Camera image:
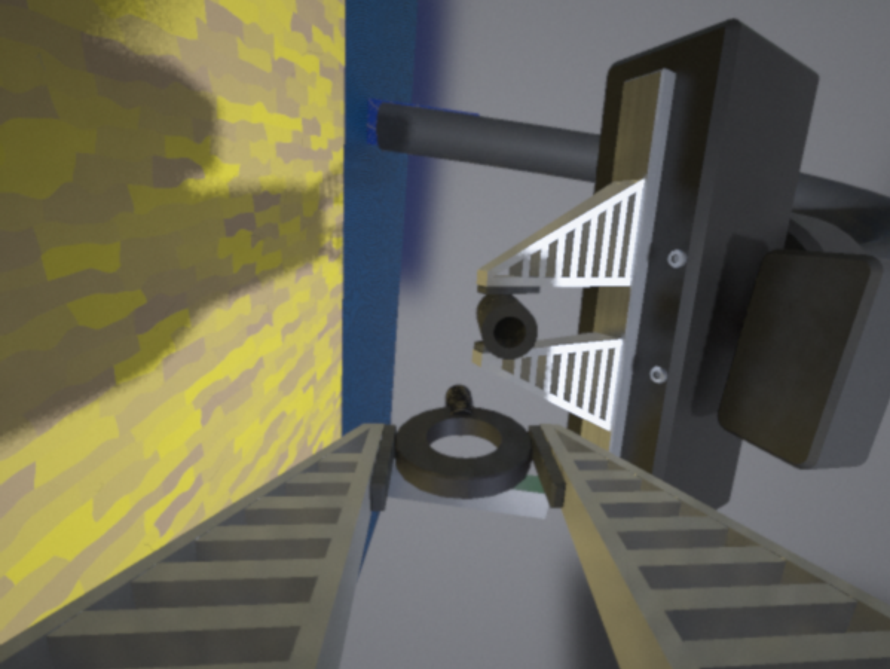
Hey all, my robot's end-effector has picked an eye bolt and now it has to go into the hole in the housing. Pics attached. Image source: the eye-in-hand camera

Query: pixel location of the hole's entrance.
(509, 332)

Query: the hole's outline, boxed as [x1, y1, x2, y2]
[493, 316, 526, 348]

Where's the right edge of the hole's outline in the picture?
(525, 328)

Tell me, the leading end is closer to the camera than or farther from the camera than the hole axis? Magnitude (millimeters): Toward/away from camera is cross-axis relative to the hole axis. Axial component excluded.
11 mm farther

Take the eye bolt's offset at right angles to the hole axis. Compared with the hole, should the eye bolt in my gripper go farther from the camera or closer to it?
It should go closer to the camera.

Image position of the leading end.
(458, 395)

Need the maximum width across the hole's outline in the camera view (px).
33

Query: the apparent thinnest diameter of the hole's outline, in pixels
32

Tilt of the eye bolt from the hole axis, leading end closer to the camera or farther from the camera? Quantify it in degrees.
4 degrees closer

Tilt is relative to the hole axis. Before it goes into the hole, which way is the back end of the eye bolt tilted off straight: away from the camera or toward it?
The back end is tilted 4° away from the camera.

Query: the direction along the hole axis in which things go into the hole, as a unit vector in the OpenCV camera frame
[-0.05, -0.22, 0.97]

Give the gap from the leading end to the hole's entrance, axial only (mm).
0

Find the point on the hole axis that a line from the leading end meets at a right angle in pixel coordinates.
(510, 332)

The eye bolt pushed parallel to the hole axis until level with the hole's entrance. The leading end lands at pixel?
(458, 395)

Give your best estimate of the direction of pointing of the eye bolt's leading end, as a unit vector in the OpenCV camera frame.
[-0.09, -0.27, 0.96]

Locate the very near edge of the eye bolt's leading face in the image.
(455, 384)

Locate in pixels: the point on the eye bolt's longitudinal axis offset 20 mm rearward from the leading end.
(463, 445)
